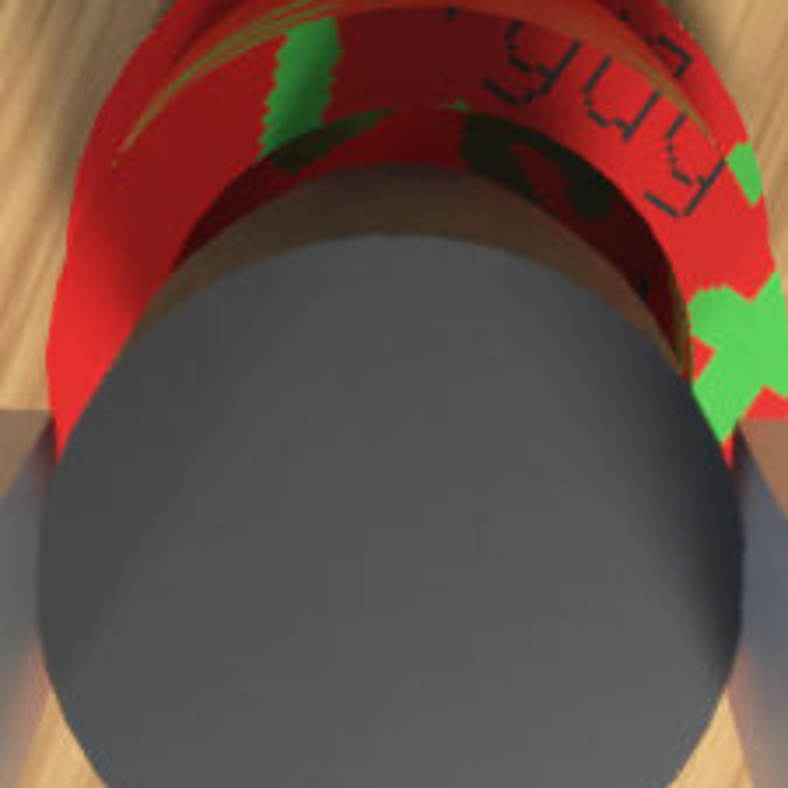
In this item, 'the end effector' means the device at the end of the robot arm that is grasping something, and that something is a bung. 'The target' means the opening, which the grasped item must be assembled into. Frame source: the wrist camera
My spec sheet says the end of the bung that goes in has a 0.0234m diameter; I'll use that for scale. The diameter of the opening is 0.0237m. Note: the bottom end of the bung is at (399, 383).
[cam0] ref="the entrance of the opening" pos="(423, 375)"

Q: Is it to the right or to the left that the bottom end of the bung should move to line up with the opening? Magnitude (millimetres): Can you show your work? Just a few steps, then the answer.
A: Leading end at (399, 383), opening at (423, 375)
Gap along the axis ≈ 1.9 mm
Pushed straight in, it lands at (399, 374)
Its miss has a component of 23.4 px to the left
Scale that way ≈ 23.13 px/mm
Offset = 23.4 / 23.13 = 1.0 mm
So: Right, 1.0 mm
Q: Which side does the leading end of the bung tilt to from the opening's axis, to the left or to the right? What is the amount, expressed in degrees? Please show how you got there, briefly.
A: Leading end at (399, 383)
20 mm back along its center line: (396, 508)
If it were straight, that would be at (396, 489)
The difference has a component of 0.9 px to the left
At about 26.84 px/mm, that's 0.9 / 26.84 = 0.0 mm
Its rear end leans asin(0.0 / 20) = 0° that way
So: 0°
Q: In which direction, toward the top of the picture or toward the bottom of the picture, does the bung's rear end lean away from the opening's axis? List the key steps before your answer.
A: Leading end at (399, 383)
20 mm back along its center line: (396, 508)
If it were straight, that would be at (396, 489)
The difference has a component of 18.9 px toward the bottom of the picture
At about 26.07 px/mm, that's 18.9 / 26.07 = 0.7 mm
Its rear end leans asin(0.7 / 20) = 2° that way, so its leading end points toward the top of the picture
So: Down
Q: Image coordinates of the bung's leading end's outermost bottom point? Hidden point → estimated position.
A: (402, 600)
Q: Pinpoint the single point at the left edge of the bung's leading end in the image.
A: (171, 388)
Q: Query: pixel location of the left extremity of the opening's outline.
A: (147, 381)
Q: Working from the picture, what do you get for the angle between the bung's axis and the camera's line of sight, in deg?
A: 14°
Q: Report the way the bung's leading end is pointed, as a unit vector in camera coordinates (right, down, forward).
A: [-0.11, -0.16, 0.98]
